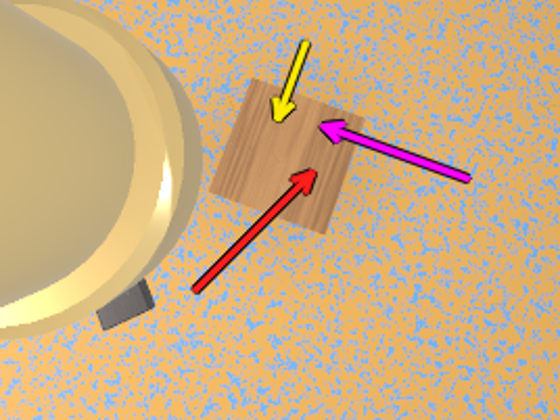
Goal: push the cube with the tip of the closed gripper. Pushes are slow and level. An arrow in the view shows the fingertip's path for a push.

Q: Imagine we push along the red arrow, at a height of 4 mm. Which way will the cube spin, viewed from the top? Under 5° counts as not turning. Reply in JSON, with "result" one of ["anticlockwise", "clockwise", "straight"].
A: {"result": "anticlockwise"}
